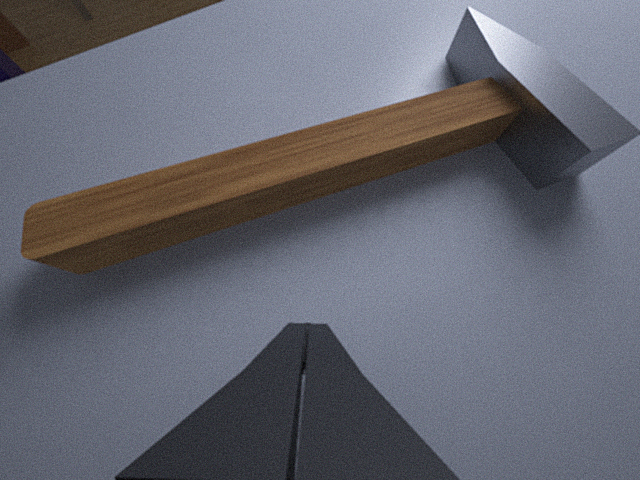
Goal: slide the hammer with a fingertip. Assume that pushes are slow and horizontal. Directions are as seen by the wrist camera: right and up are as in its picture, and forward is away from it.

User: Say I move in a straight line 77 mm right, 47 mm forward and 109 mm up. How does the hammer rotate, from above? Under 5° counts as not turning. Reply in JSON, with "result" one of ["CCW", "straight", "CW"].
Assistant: {"result": "CW"}

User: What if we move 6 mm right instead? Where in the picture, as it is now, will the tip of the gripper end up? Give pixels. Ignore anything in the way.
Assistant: (321, 328)

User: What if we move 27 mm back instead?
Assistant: (303, 359)

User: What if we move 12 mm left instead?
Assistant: (279, 328)

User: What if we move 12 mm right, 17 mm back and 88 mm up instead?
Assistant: (341, 86)
